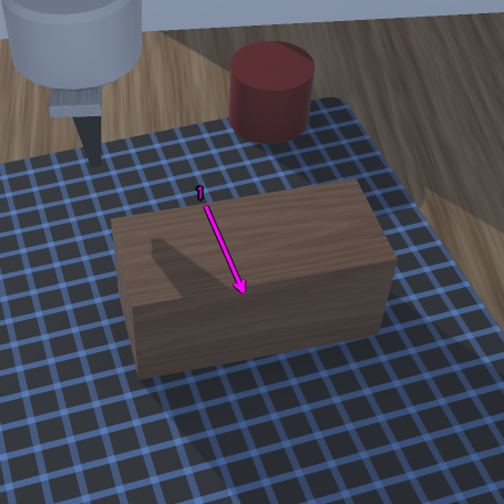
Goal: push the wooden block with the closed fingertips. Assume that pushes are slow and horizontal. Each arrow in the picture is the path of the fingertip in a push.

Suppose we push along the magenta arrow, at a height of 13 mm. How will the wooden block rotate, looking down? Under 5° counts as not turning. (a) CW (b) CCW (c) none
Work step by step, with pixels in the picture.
The push goes from [206, 207] to [242, 291].
In the picture, it goes mostly down.
The center of mass is at [248, 278]. Projected to the push's height, it's at [246, 299].
The push's line passes through the center of mass.
Pushing down, through the center of mass, slides it with almost no turn.
Answer: c
